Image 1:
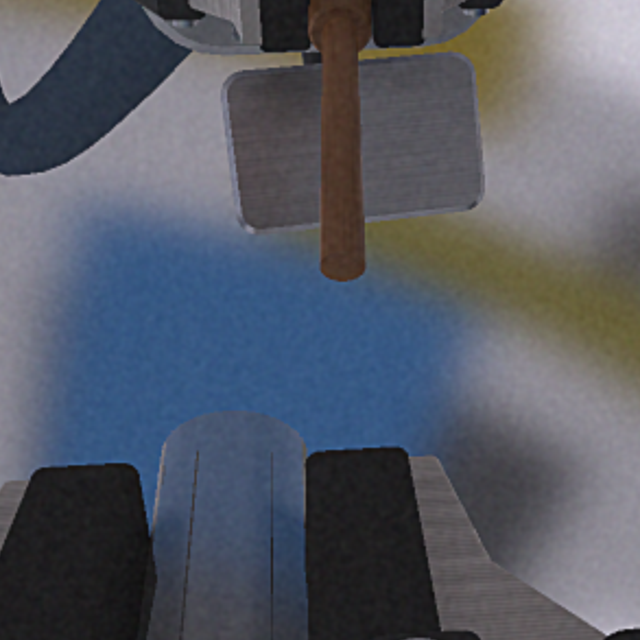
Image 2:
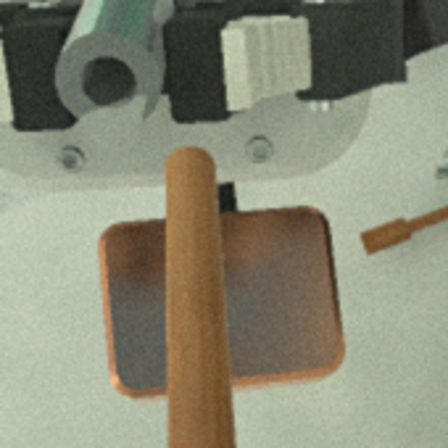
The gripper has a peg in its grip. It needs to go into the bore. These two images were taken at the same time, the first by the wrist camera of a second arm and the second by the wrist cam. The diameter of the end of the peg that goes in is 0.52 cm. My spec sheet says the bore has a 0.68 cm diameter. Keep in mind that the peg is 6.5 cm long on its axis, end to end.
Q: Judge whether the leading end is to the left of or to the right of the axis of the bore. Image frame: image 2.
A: Right

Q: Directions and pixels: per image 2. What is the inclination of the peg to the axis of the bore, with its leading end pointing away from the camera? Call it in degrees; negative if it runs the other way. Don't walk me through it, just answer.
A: -7

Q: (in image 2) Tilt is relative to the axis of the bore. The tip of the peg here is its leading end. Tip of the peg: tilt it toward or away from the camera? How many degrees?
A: Away, 7°
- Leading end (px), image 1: (342, 266)
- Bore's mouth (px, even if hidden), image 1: (235, 457)
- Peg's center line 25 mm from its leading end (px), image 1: (341, 123)
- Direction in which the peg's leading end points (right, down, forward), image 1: [0.03, 0.75, -0.66]
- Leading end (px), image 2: (190, 167)
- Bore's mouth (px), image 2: (108, 82)
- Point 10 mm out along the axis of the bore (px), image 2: (99, 113)
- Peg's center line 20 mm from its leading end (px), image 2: (195, 290)
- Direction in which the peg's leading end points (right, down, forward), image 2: [-0.15, -0.66, 0.74]
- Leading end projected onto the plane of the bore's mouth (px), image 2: (198, 83)
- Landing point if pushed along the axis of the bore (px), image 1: (358, 445)
